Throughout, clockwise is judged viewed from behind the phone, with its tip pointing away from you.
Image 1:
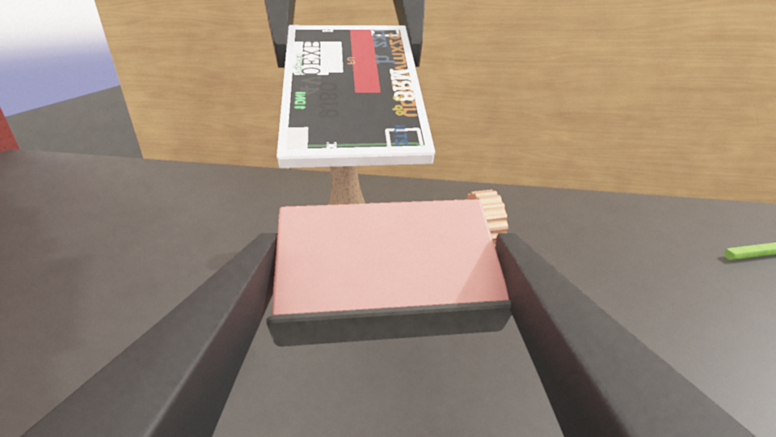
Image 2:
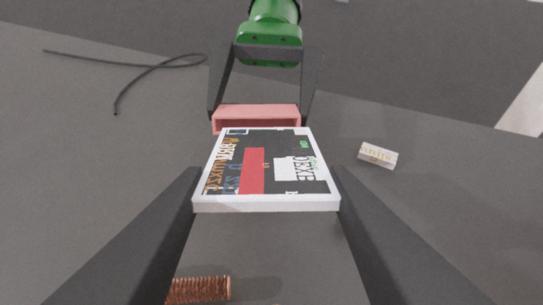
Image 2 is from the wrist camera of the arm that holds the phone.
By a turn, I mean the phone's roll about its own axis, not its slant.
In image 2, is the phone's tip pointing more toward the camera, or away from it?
away
